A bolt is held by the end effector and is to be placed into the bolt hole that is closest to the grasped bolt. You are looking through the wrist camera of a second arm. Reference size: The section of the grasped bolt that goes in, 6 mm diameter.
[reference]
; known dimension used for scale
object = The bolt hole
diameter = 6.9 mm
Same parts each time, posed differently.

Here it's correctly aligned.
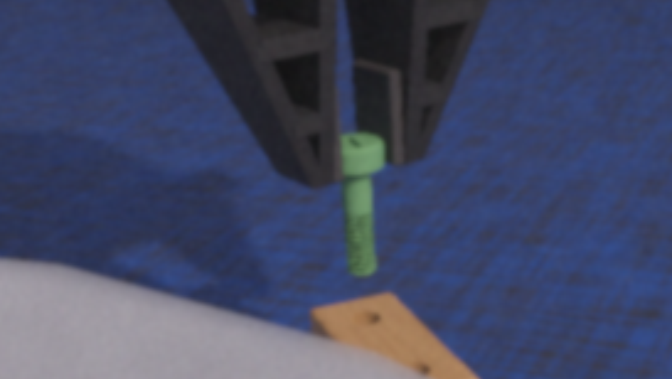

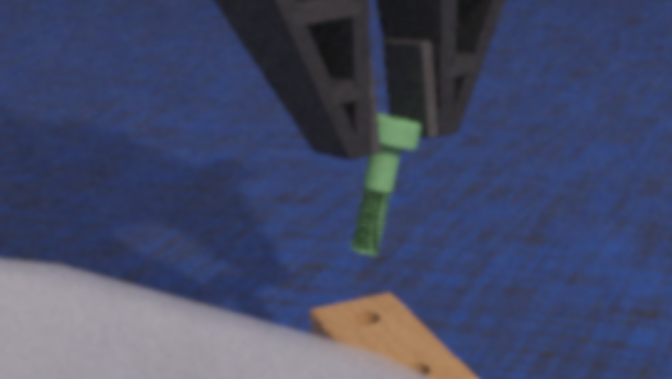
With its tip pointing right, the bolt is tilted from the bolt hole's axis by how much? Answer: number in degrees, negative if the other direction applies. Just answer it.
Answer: -16
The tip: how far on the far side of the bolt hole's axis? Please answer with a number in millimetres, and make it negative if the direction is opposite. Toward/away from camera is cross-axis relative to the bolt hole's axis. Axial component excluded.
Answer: -1
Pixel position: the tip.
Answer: (364, 251)
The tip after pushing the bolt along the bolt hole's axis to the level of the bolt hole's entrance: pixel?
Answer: (368, 321)
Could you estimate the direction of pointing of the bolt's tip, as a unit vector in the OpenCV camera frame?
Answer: [-0.21, 0.91, 0.36]
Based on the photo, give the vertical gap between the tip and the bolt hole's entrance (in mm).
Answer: 15

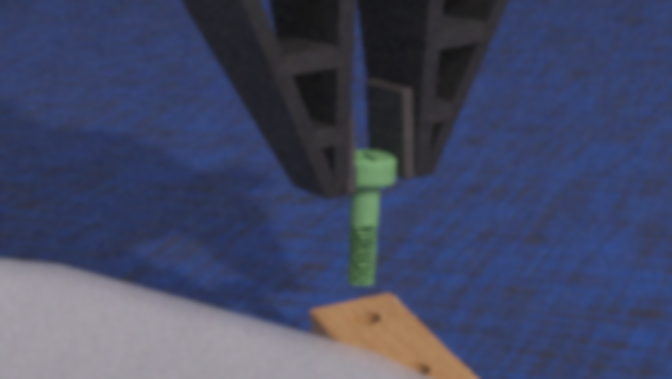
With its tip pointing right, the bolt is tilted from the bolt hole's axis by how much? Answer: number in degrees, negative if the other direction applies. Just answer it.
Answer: -7
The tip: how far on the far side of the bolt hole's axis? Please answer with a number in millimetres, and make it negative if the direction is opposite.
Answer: 5
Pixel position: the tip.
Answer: (360, 281)
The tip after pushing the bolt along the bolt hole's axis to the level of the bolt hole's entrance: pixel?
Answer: (362, 308)
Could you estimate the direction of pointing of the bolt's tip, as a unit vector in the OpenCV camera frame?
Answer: [-0.06, 0.88, 0.48]
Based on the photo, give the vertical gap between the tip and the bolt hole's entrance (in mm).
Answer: 6

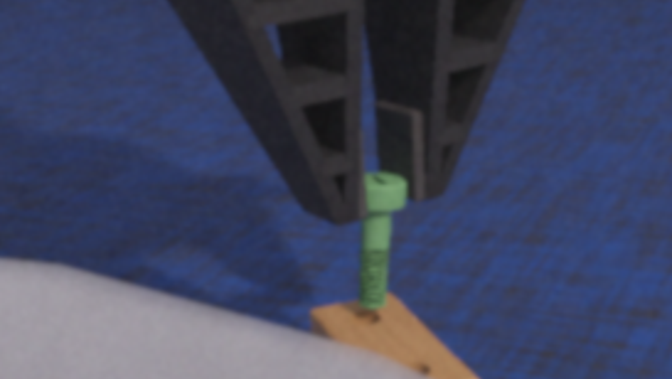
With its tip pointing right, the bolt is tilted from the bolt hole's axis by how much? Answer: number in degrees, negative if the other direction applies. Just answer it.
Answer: -6
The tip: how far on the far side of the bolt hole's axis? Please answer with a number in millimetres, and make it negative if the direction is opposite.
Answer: 2
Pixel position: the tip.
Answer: (372, 304)
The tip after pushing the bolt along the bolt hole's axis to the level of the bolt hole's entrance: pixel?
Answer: (372, 314)
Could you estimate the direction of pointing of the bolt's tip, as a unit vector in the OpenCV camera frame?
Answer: [-0.04, 0.87, 0.49]
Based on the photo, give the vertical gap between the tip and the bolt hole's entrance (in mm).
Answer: 2

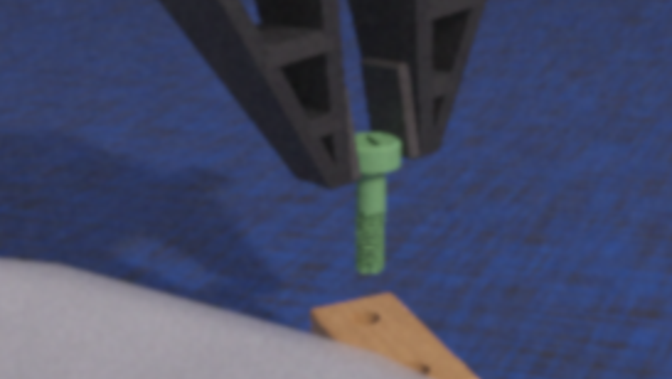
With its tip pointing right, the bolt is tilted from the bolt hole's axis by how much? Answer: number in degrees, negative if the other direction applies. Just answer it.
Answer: -4
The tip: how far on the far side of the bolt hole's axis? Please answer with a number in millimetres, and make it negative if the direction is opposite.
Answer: 1
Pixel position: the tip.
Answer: (369, 268)
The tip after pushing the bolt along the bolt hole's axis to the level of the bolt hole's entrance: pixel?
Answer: (372, 316)
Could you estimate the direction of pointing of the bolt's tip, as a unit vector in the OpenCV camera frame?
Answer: [-0.01, 0.84, 0.54]
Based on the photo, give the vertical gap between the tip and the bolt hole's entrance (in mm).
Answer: 11

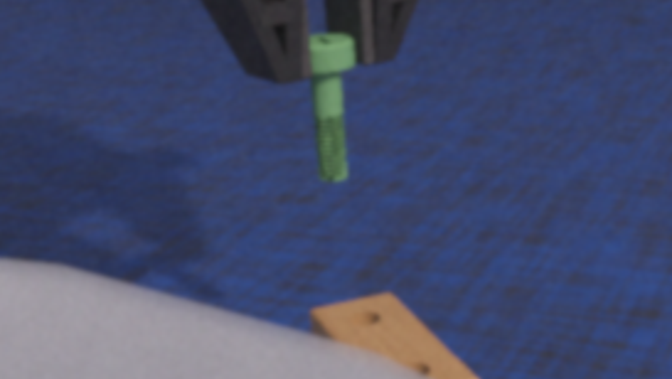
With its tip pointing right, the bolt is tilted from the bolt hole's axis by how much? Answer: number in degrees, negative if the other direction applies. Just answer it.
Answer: 0
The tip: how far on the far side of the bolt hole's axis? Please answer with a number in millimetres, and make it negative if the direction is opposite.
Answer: 7
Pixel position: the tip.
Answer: (332, 177)
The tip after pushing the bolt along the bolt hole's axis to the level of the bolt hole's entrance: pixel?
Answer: (342, 306)
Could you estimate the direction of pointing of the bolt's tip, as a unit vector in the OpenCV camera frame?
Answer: [0.06, 0.84, 0.55]
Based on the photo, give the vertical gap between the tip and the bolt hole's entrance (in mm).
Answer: 28

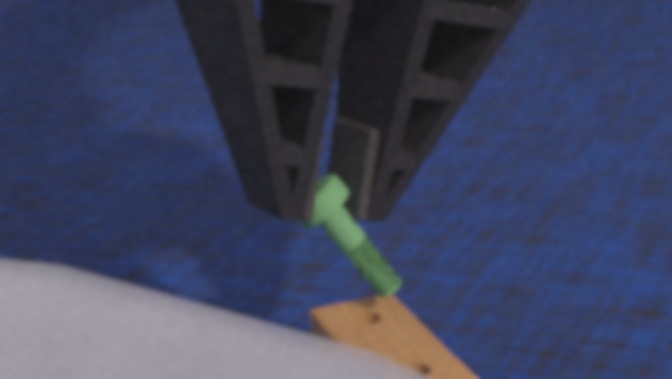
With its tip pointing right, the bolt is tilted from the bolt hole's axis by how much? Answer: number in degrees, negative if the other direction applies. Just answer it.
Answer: 35
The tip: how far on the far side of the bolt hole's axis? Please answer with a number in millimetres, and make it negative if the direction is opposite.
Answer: 3
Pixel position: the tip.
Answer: (391, 289)
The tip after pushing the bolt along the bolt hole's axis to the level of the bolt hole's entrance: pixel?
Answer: (392, 311)
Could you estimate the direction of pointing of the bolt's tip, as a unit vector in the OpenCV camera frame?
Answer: [0.62, 0.67, 0.41]
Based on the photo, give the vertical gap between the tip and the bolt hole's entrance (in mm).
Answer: 5

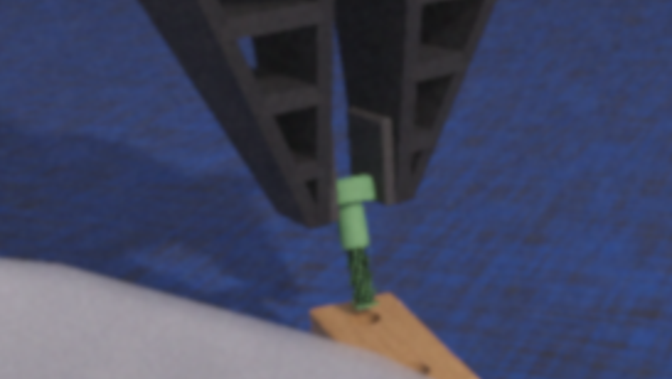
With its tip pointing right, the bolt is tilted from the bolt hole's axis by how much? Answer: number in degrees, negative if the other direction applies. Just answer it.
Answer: 6
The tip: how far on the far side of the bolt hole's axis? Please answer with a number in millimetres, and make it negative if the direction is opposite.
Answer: 2
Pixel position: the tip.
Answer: (365, 307)
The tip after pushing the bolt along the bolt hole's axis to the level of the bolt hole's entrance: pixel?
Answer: (366, 314)
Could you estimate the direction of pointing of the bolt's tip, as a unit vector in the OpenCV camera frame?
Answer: [0.17, 0.96, 0.20]
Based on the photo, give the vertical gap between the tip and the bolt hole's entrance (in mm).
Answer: 2
